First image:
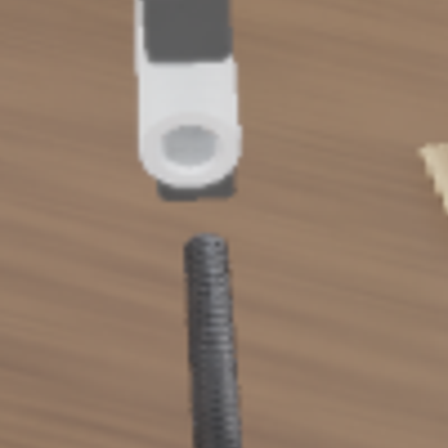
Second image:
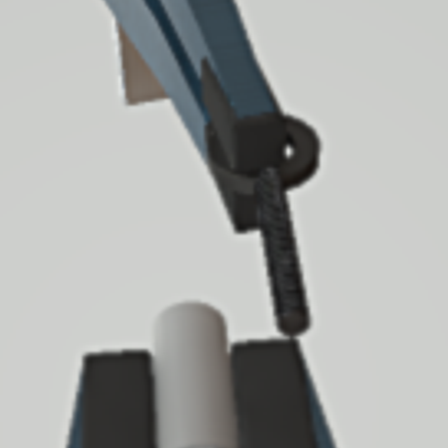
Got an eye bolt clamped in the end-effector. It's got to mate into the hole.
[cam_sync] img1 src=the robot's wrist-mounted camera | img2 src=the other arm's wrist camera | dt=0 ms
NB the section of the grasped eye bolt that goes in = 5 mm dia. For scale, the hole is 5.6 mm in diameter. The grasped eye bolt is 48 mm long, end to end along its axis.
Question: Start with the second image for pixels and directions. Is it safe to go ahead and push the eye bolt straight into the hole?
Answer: No. Move the eye bolt 14.0 mm left and 2.0 mm closer to the camera. Then push it straight in.
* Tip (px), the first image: (205, 247)
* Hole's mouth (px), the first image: (189, 150)
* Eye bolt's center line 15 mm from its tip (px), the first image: (212, 357)
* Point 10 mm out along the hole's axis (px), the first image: (193, 225)
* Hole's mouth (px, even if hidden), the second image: (189, 328)
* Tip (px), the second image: (294, 325)
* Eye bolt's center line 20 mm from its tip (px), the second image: (276, 229)
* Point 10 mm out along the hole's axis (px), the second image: (185, 278)
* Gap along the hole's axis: 0.2 mm
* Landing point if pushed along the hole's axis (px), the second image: (294, 326)
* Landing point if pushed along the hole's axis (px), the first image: (205, 246)
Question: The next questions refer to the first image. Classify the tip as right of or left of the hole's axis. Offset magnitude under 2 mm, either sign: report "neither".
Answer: neither
